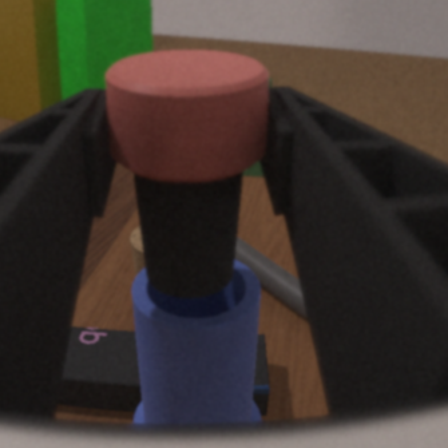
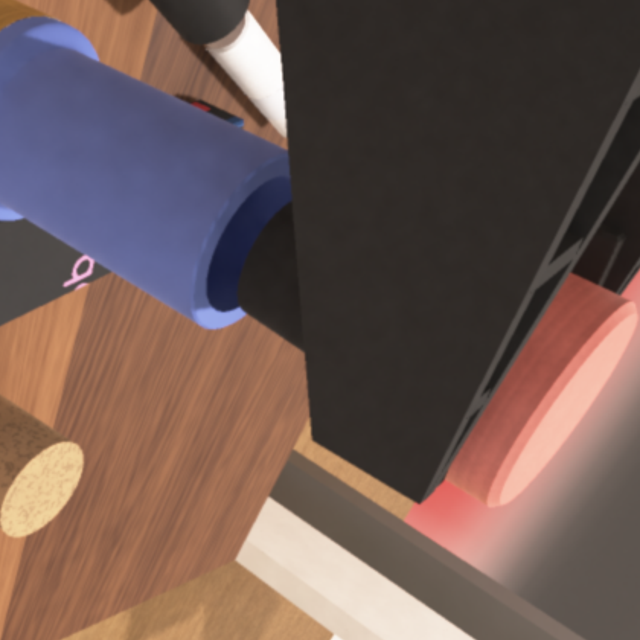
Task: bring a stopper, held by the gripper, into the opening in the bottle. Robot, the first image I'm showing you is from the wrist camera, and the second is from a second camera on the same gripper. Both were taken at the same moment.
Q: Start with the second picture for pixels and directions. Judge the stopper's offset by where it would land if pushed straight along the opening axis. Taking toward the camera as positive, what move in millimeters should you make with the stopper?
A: 1.4 mm
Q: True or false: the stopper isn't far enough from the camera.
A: False
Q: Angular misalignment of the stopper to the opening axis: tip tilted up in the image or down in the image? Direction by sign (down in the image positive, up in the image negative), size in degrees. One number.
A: 0
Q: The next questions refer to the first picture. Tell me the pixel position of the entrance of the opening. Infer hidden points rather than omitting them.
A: (196, 286)
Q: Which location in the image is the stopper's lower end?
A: (189, 271)
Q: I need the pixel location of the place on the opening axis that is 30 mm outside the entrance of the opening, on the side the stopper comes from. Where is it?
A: (195, 158)
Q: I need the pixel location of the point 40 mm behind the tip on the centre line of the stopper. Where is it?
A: (187, 88)
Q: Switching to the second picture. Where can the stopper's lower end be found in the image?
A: (278, 256)
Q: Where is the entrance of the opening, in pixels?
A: (254, 246)
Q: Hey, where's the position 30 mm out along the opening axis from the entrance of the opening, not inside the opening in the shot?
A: (436, 345)
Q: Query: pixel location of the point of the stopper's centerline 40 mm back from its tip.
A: (535, 395)
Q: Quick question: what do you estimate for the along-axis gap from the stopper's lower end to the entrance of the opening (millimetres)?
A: 3.5 mm
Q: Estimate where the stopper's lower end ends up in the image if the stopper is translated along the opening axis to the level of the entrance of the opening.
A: (259, 246)
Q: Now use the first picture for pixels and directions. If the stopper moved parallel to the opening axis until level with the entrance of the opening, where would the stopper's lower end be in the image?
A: (189, 284)
